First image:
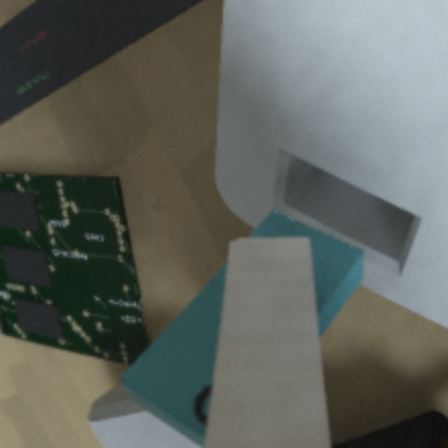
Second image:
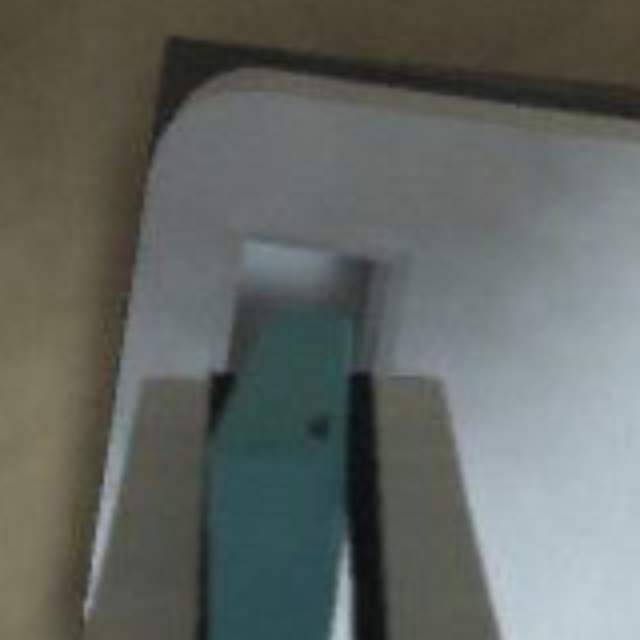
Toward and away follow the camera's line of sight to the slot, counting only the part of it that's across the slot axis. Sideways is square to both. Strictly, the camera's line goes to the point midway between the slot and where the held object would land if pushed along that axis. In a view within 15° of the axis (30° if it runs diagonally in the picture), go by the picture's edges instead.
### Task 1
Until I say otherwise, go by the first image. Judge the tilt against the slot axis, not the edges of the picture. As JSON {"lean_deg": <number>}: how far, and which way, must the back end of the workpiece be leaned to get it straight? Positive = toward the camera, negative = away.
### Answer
{"lean_deg": 5}
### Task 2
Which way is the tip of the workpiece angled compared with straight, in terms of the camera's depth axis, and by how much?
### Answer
Toward the camera, 5°
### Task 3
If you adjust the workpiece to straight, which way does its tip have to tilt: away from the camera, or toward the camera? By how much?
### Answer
Away from the camera, 5 degrees
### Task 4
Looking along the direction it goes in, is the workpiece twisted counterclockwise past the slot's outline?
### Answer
Yes.
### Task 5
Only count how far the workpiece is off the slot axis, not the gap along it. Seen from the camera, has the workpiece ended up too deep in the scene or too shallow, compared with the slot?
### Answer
Too shallow
